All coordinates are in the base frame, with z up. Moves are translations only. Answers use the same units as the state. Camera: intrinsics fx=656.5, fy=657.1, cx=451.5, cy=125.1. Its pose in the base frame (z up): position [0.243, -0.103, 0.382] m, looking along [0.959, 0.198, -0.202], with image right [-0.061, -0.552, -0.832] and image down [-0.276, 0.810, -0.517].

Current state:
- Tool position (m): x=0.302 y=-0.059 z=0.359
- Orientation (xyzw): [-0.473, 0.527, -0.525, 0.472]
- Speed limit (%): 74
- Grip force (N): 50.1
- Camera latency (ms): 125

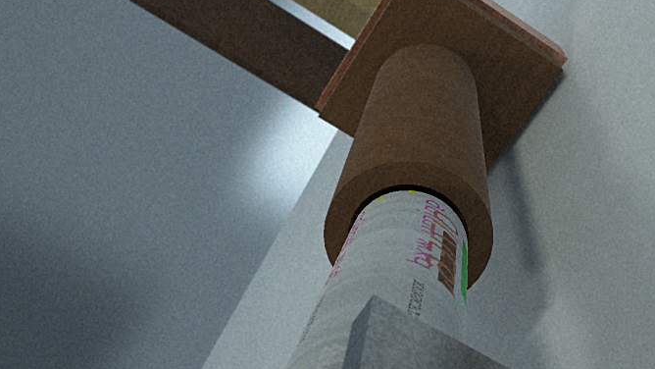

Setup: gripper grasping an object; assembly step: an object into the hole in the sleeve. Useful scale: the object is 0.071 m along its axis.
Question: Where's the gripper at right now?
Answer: x=0.302 y=-0.059 z=0.359
